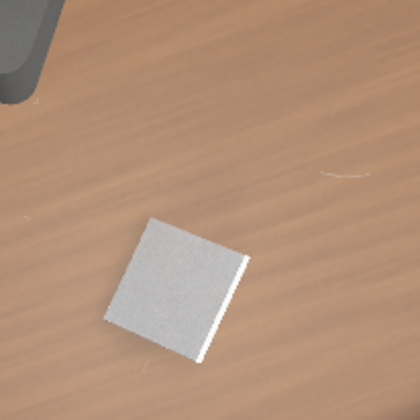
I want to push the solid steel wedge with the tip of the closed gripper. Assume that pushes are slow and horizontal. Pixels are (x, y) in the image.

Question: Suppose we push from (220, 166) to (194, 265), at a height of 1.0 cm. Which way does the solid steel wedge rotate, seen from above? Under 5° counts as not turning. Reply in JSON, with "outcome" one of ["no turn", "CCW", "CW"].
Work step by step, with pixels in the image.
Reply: In the image, it goes mostly down.
The center of mass is at (186, 294).
The push's line passes through the center of mass.
Pushing down, through the center of mass, slides it with almost no turn.
Answer: {"outcome": "no turn"}
